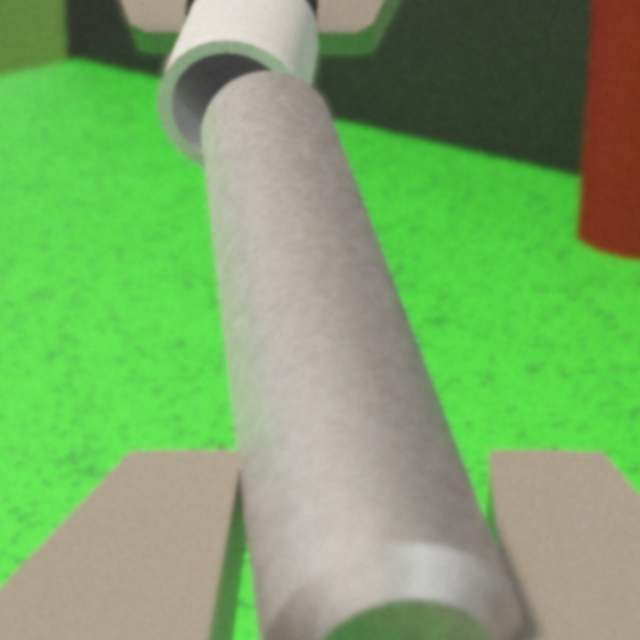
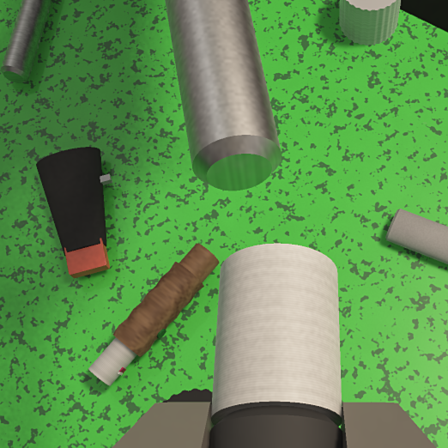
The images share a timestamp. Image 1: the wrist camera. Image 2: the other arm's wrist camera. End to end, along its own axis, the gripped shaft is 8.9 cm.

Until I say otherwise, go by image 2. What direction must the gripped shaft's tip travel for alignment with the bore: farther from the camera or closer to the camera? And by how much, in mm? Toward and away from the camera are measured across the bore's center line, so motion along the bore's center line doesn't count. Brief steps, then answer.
Image 2: tip at (239, 173), bore at (279, 274)
Image 1: tip at (266, 129), bore at (231, 109)
Let g be the gap along the axis, d the offset away from image 2's camera, and s the offset to the right in image 2
s ≈ -6.8 mm
In image 2 it looks 16.3 mm out along the axis: 0.87 g - 0.49 d - 0.02 s = 16.3
In image 1 it looks 0.9 mm out along the axis: 0.44 g + 0.82 d + 0.36 s = 0.9
Solving: g = 16.0 mm, d = -4.5 mm
Answer: farther, 4.5 mm
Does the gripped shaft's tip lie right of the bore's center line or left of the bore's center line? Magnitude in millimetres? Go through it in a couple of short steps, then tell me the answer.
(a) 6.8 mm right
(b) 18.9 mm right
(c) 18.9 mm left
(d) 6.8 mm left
Tip at (239, 173), bore at (279, 274)
Gap along the axis ≈ 16.0 mm
Pushed straight in, it lands at (235, 258)
Its miss has a component of 44.3 px left
Scale that way ≈ 6.49 px/mm
Offset = 44.3 / 6.49 = 6.8 mm
Answer: d
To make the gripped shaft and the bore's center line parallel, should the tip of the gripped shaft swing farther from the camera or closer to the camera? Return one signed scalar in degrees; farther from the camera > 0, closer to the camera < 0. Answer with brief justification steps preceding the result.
Tip at (239, 173)
30 mm back along its center line: (211, 29)
If it were straight, that would be at (246, 41)
The difference has a component of 12.9 px closer to the camera
At about 4.55 px/mm, that's 12.9 / 4.55 = 2.8 mm
Its back end leans asin(2.8 / 30) = 5° that way, so its tip points farther from the camera
Answer: -5
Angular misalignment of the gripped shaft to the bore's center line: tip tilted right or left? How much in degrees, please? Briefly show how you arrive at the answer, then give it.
Tip at (239, 173)
30 mm back along its center line: (211, 29)
If it were straight, that would be at (246, 41)
The difference has a component of 33.7 px left
At about 5.58 px/mm, that's 33.7 / 5.58 = 6.0 mm
Its back end leans asin(6.0 / 30) = 12° that way, so its tip points right
Answer: right, 12°
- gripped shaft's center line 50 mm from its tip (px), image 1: (317, 336)
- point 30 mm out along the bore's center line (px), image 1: (194, 229)
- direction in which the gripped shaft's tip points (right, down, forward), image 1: [-0.17, -0.44, 0.88]
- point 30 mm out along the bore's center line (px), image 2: (281, 128)
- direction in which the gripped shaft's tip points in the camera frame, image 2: [0.19, 0.92, -0.34]
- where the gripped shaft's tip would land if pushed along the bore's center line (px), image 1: (280, 71)
